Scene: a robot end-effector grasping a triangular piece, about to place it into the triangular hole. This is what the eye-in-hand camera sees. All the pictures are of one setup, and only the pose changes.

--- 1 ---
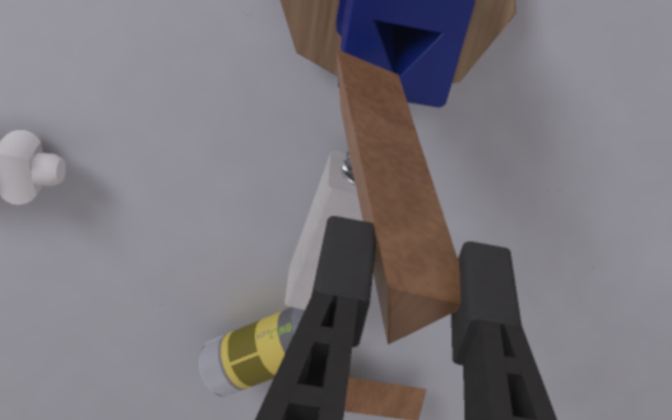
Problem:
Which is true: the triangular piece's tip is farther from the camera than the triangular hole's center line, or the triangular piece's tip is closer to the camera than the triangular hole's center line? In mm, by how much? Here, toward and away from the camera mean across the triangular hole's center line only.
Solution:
farther, 3.9 mm

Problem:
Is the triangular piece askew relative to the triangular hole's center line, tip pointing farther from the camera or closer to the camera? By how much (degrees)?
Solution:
closer, 5.6 degrees

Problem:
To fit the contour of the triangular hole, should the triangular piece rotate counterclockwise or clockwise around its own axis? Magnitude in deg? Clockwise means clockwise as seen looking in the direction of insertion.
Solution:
counterclockwise, 18.3 degrees

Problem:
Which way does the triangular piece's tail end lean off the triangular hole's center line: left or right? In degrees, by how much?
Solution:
right, 8.2 degrees
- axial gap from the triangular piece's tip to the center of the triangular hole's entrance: 9.3 mm

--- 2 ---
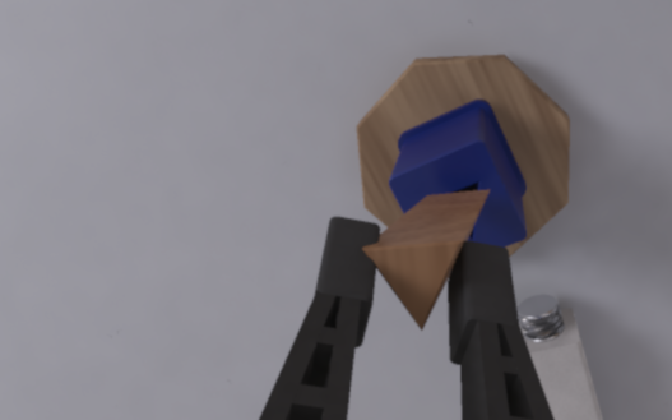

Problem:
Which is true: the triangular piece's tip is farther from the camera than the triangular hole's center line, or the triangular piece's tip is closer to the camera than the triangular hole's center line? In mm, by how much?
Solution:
closer, 2.9 mm

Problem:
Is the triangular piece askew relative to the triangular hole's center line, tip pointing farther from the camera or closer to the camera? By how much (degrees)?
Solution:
farther, 13.9 degrees

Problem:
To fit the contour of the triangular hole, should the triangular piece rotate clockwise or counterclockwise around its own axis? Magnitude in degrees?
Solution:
counterclockwise, 17.8 degrees

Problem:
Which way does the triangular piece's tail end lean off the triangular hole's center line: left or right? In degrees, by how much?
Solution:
left, 5.3 degrees
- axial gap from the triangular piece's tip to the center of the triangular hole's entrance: 7.3 mm

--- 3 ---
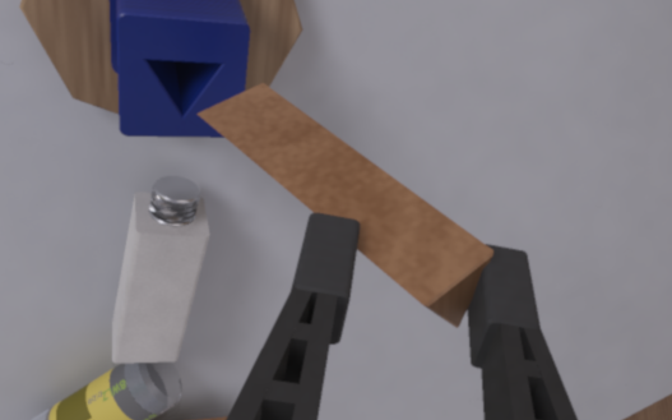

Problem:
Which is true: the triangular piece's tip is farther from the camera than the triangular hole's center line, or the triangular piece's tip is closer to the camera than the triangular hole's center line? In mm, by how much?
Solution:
farther, 0.3 mm

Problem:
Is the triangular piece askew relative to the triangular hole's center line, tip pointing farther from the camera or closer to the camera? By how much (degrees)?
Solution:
closer, 3.9 degrees

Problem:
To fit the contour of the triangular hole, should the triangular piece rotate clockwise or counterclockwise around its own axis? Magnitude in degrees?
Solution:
clockwise, 16.5 degrees

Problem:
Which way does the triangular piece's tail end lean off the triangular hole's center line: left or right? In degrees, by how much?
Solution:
right, 24.1 degrees
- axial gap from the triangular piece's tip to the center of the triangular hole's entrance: 19.6 mm

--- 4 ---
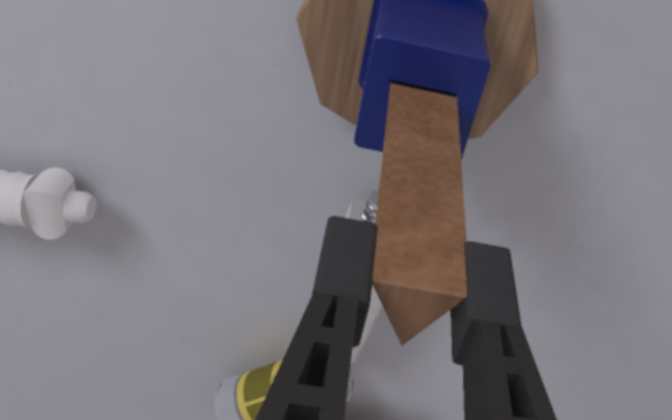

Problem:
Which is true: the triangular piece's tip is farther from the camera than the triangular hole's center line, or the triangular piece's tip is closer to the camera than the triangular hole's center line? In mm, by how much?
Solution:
0.0 mm

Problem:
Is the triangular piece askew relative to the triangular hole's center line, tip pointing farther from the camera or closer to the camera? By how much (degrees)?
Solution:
0.0 degrees

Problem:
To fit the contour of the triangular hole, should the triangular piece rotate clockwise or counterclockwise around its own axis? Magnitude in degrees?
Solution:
0.0 degrees

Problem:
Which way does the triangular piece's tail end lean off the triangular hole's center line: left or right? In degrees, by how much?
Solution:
0.0 degrees
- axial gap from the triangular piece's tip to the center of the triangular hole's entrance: 0.8 mm

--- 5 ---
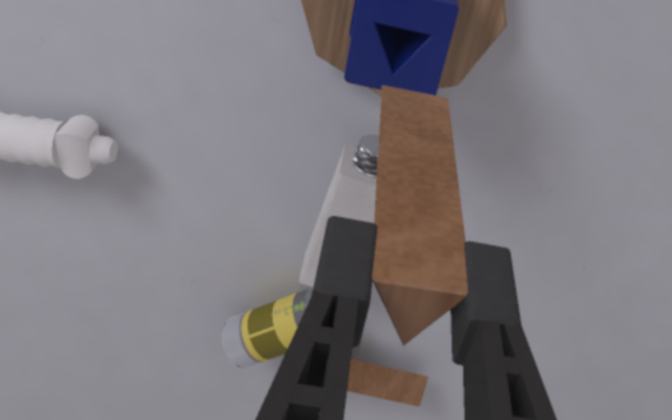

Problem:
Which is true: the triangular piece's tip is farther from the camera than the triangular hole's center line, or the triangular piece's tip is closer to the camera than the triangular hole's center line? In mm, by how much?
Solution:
farther, 0.6 mm

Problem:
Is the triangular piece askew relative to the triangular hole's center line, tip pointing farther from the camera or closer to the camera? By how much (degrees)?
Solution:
farther, 0.6 degrees

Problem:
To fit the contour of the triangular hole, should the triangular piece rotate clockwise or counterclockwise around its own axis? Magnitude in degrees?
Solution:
0.0 degrees

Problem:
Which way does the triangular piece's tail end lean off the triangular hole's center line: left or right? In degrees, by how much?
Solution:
right, 2.0 degrees
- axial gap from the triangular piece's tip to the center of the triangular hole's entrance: 39.3 mm

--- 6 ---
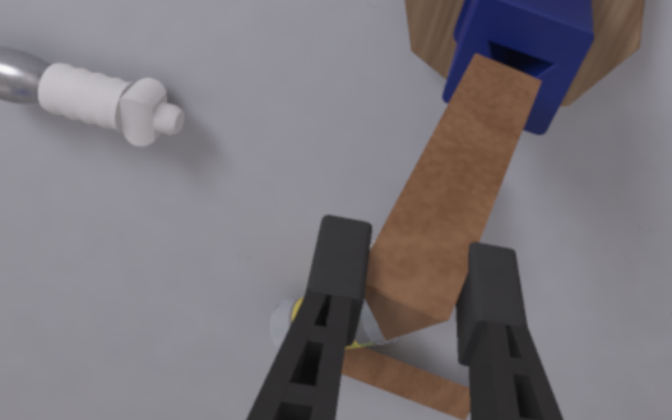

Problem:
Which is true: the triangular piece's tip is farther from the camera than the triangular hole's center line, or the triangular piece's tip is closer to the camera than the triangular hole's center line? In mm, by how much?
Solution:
closer, 0.4 mm

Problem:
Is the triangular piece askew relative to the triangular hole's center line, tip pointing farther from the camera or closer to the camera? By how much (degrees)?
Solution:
closer, 5.5 degrees

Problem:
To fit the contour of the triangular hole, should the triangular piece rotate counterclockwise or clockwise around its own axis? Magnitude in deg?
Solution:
clockwise, 1.4 degrees

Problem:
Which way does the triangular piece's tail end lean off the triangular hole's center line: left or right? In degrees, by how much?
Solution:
left, 9.6 degrees
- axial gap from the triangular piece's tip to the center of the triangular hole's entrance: 7.2 mm

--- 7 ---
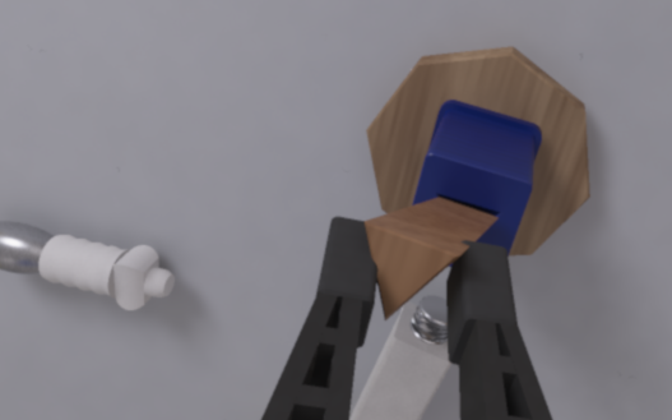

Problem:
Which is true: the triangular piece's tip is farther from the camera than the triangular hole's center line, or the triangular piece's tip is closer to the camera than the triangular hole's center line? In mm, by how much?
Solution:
0.0 mm

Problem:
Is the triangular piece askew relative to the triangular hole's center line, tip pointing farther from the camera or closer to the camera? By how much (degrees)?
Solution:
farther, 21.8 degrees

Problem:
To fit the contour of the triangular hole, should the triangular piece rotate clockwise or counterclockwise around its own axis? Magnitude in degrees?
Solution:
0.0 degrees

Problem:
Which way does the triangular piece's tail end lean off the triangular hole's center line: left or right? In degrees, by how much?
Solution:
left, 6.3 degrees
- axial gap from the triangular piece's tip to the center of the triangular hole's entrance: 2.8 mm

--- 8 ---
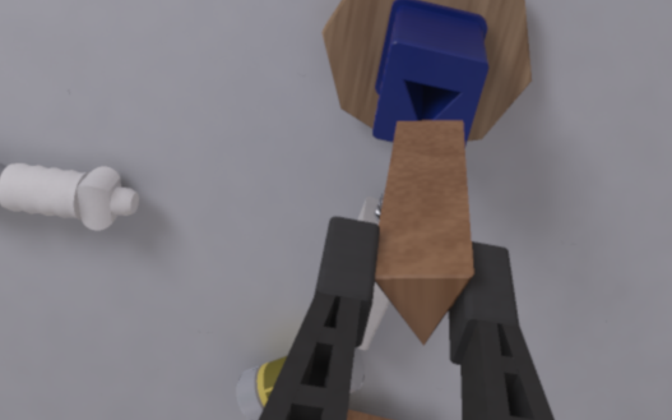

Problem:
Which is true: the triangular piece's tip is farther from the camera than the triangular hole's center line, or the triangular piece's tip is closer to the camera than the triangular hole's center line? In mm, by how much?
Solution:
closer, 2.8 mm

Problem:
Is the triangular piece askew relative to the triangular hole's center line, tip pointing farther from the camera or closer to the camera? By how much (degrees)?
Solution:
farther, 4.9 degrees

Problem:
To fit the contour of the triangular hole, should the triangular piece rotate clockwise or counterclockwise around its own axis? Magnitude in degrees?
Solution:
clockwise, 14.6 degrees

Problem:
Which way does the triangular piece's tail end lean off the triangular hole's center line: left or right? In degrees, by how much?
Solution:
left, 0.7 degrees
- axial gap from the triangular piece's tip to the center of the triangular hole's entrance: 29.9 mm
